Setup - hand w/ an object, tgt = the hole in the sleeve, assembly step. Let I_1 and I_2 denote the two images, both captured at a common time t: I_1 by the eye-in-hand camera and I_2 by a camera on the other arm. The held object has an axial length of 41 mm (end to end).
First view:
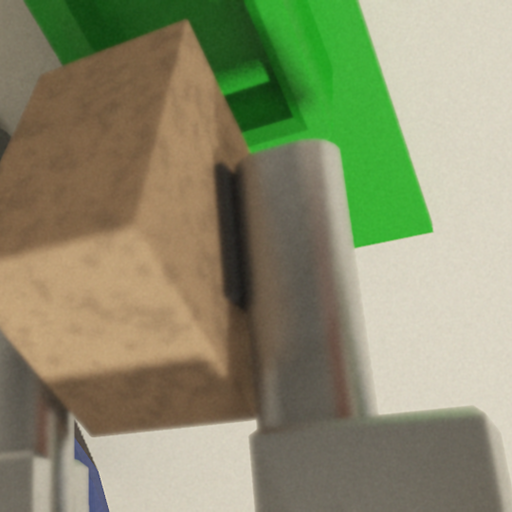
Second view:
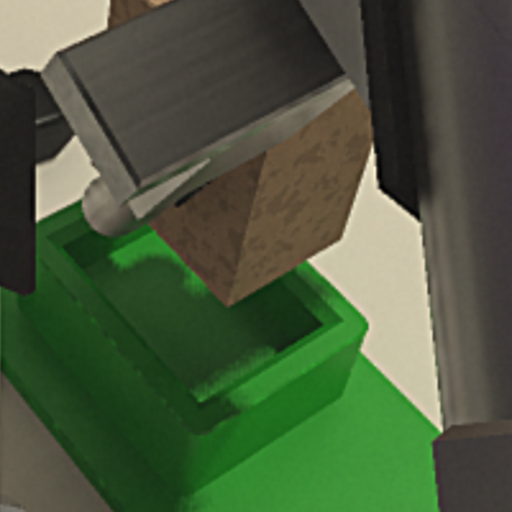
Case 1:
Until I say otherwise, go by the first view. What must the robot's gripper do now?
It's lined up and straight, so push it straight in.

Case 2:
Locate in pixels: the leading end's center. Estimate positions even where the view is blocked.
[161, 138]

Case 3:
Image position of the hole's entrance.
[177, 61]

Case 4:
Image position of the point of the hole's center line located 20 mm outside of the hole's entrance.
[159, 132]

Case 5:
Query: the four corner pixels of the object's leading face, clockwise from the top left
[45, 74], [185, 21], [270, 199], [142, 230]

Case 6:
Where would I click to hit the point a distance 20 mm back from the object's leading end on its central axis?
[138, 228]

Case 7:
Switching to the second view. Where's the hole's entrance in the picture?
[192, 277]

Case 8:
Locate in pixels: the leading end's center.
[213, 202]

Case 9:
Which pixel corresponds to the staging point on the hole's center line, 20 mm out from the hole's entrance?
[209, 200]

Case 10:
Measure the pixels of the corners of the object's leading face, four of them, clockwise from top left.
[93, 166], [201, 111], [337, 240], [226, 305]

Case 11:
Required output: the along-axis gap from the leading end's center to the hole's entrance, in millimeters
20

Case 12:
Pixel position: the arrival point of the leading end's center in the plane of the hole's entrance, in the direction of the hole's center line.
[195, 281]

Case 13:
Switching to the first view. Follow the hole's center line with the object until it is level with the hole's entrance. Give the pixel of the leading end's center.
[179, 65]
